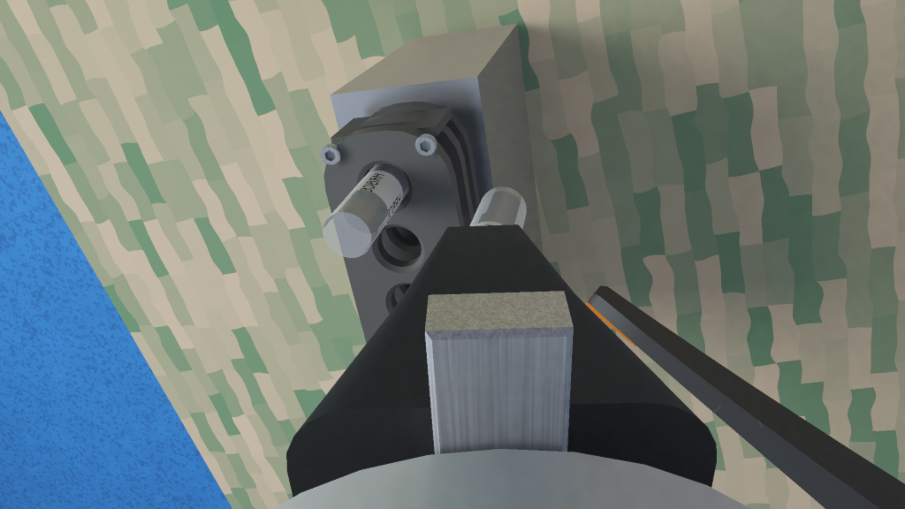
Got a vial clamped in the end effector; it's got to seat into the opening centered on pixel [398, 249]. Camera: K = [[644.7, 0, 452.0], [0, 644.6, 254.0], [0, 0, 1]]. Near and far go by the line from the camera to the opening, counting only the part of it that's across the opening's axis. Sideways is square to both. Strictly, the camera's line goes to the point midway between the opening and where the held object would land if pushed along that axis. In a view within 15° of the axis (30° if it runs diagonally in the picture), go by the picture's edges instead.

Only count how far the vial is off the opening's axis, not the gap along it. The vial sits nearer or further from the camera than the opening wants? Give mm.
Nearer, 33.0 mm.
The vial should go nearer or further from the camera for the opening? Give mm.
Further, 33.0 mm.
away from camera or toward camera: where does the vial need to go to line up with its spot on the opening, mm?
away from camera, 33.0 mm
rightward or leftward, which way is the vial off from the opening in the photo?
rightward
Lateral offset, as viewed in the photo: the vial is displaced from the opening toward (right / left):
Right
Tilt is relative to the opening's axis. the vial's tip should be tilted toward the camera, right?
yes
